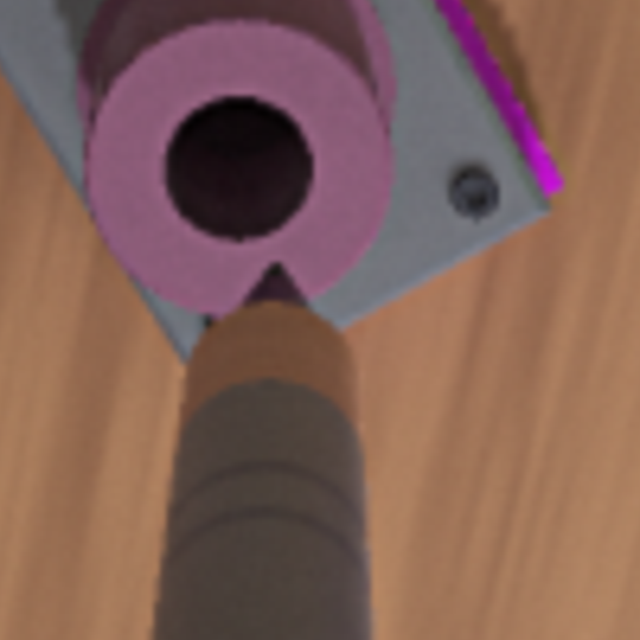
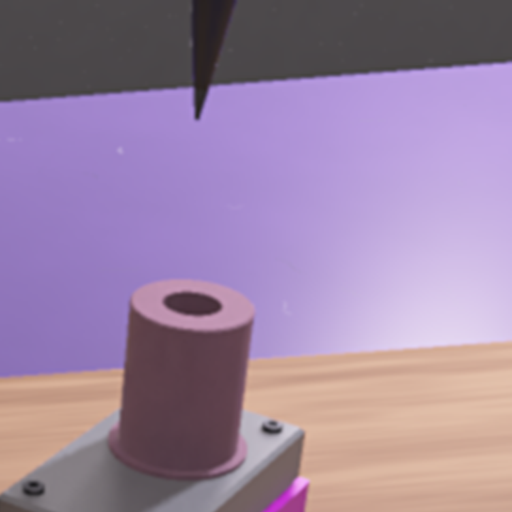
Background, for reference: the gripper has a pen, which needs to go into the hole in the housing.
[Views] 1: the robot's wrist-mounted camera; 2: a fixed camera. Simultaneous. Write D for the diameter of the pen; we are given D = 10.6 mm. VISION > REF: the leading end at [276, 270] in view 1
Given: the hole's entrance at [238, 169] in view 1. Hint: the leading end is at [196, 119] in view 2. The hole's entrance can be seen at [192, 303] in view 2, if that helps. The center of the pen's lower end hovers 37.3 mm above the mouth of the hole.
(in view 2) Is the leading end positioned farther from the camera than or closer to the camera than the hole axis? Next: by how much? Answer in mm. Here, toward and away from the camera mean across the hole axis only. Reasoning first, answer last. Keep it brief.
View 2: leading end at [196, 119], hole at [192, 303]
View 1: leading end at [276, 270], hole at [238, 169]
Let g be the gap along the axis, d the offset away from view 2's camera, and s the offset to the right in view 2
s ≈ -2.9 mm
In view 2 it looks 34.6 mm out along the axis: 0.92 g + 0.4 d = 34.6
In view 1 it looks 2.4 mm across the axis (right is positive): 0.82 d - 0.57 s = 2.4
Solving: g = 37.2 mm, d = 0.9 mm
Answer: Farther, 0.9 mm
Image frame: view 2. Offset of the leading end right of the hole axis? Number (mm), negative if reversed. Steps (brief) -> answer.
Leading end at [196, 119], hole at [192, 303]
Gap along the axis ≈ 37.3 mm
Pushed straight in, it lands at [178, 300]
Its miss has a component of 14.4 px left
Scale that way ≈ 5.01 px/mm
Offset = 14.4 / 5.01 = 2.9 mm
Answer: -2.9
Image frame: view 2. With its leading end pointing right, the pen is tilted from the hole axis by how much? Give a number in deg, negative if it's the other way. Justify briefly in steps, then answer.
Leading end at [196, 119]
10 mm back along its center line: [203, 68]
If it were straight, that would be at [202, 67]
The difference has a component of 1.8 px right
At about 5.35 px/mm, that's 1.8 / 5.35 = 0.3 mm
Its rear end leans asin(0.3 / 10) = 2° that way, so its leading end points left
Answer: -2
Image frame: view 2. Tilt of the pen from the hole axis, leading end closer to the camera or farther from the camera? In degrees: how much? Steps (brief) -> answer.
Leading end at [196, 119]
10 mm back along its center line: [203, 68]
If it were straight, that would be at [202, 67]
The difference has a component of 0.2 px closer to the camera
At about 1.55 px/mm, that's 0.2 / 1.55 = 0.1 mm
Its rear end leans asin(0.1 / 10) = 1° that way, so its leading end points farther from the camera
Answer: Farther, 1°
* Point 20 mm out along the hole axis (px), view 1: [239, 231]
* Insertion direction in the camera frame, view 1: [0.00, -0.30, 0.95]
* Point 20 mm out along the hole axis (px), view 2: [202, 209]
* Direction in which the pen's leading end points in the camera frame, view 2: [-0.09, 0.85, 0.52]
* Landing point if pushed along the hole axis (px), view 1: [268, 146]
